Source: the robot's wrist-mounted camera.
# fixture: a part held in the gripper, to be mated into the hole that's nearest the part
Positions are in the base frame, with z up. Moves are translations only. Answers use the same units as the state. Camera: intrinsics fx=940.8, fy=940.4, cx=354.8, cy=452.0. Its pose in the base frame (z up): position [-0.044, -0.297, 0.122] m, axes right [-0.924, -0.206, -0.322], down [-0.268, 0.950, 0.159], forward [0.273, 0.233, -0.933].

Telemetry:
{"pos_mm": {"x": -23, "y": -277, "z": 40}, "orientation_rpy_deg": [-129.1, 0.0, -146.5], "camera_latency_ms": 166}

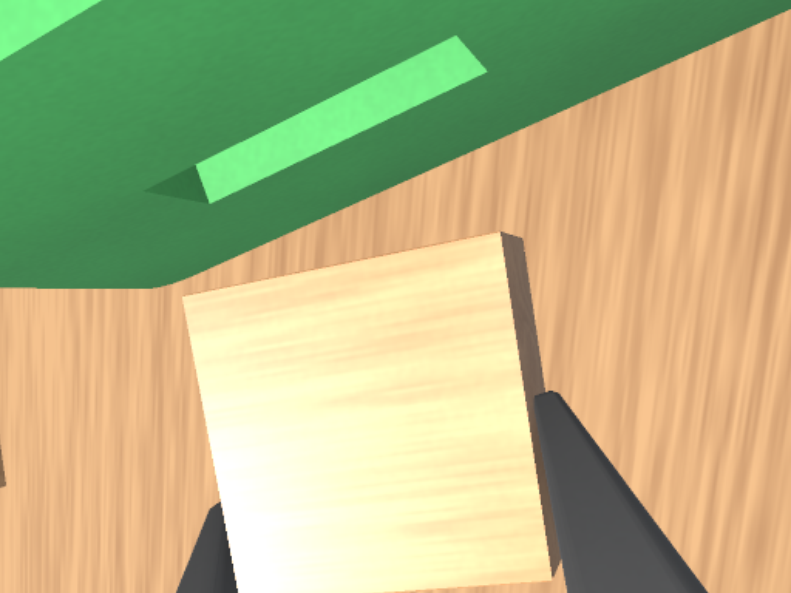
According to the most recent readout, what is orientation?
[-129.1, 0.0, -146.5]
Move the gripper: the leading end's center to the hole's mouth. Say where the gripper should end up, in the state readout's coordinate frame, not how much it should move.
{"x": -17, "y": -288, "z": 40}
